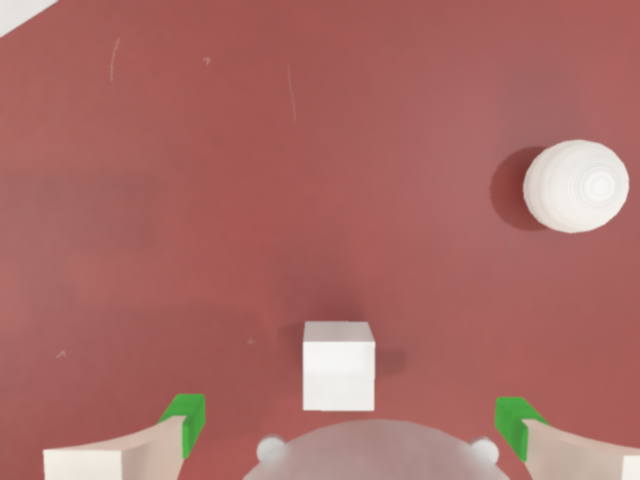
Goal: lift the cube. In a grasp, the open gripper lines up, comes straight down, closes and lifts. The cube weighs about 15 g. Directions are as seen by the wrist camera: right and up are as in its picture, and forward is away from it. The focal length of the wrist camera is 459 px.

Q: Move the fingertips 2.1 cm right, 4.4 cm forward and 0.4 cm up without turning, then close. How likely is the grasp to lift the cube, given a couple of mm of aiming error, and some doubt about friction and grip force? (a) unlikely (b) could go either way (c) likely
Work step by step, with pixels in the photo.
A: Open fingertips: [286, 358] and [504, 360]
Their height above the table: 1.3 cm
Way in: clear.
The fingers overlap it by 1.3 cm from their tips.
Width at the pads: 2.5 cm
Once gripped, the pads press on it head-on.
Weight: about 15 g
Center of mass: [337, 363], 0.2 cm horizontally from the middle of where it's gripped
The pads can hold that.
Answer: c
